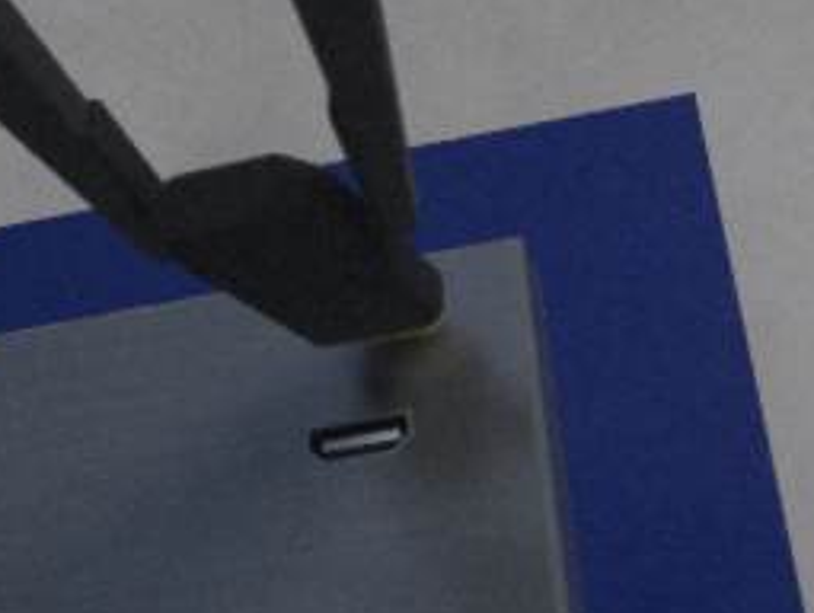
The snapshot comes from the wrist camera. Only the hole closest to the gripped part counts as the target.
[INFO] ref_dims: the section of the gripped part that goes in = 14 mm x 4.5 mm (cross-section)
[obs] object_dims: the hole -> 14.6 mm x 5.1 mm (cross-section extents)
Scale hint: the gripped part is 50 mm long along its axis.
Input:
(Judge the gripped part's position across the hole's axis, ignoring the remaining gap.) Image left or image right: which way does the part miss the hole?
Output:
Image right
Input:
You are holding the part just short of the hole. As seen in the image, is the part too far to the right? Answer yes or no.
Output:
Yes
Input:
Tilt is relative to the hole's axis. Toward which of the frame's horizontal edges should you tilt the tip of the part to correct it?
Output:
Toward the bottom edge
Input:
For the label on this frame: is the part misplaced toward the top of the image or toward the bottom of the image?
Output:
Top
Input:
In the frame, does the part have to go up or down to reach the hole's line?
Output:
It has to go down in the frame.
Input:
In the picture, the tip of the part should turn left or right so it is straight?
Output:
left
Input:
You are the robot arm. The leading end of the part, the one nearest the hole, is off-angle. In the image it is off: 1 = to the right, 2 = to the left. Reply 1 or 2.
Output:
1
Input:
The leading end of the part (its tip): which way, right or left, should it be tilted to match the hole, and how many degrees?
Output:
Left, 5°
